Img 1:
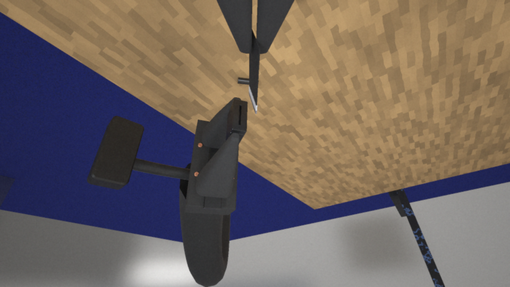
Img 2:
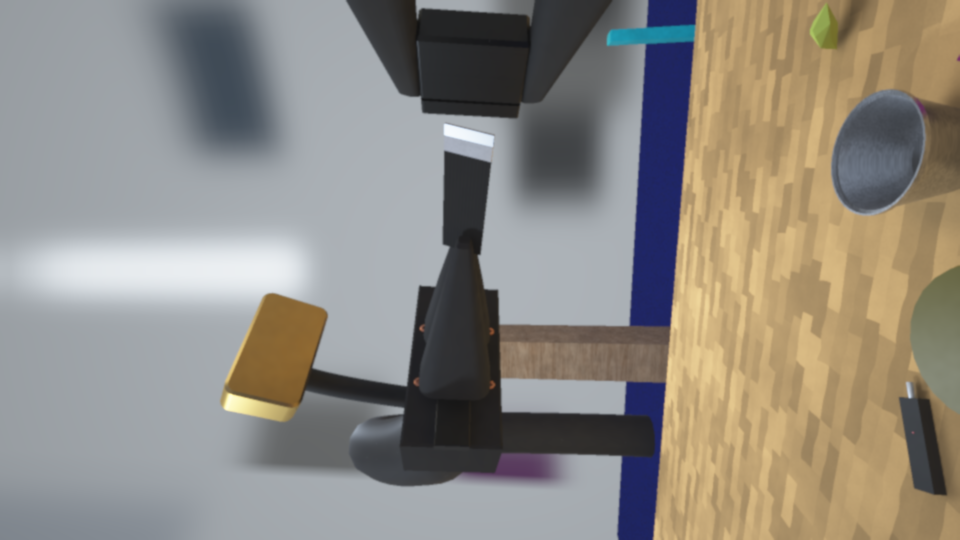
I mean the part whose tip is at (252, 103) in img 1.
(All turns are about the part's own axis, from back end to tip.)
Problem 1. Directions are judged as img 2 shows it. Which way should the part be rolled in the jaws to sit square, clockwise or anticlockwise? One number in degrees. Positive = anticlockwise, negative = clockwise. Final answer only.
+17
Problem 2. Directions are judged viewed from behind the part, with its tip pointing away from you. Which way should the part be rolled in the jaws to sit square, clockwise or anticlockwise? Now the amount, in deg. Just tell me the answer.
17 degrees clockwise
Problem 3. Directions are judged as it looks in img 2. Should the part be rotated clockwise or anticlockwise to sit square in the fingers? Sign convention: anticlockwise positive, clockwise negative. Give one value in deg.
+17
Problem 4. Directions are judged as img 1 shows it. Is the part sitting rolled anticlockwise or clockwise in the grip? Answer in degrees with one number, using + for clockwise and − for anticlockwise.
-17
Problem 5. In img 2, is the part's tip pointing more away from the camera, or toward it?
toward
